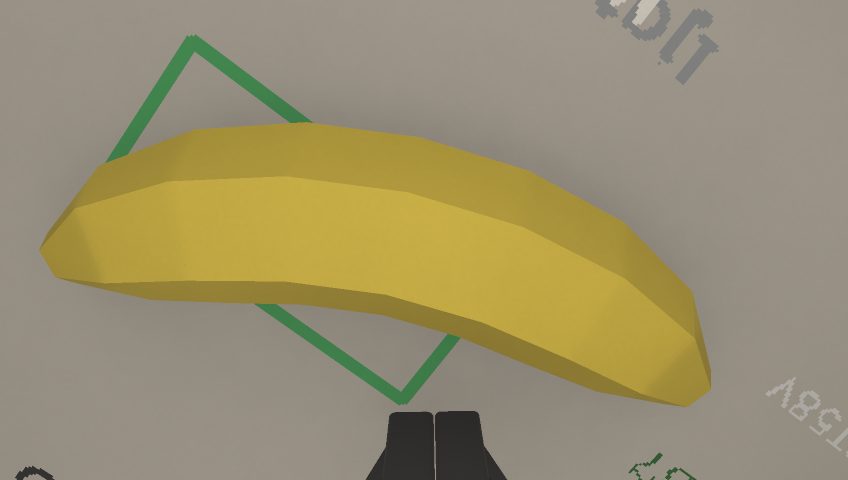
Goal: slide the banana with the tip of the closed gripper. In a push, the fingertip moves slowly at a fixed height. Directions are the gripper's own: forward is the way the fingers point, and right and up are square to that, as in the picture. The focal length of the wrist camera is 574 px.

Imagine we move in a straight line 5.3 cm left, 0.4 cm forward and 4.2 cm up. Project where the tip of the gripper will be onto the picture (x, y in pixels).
(114, 221)

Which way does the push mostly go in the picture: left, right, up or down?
left

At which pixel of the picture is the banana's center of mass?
(395, 253)

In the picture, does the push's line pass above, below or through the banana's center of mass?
Below it

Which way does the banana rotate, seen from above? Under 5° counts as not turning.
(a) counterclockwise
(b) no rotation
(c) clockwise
c
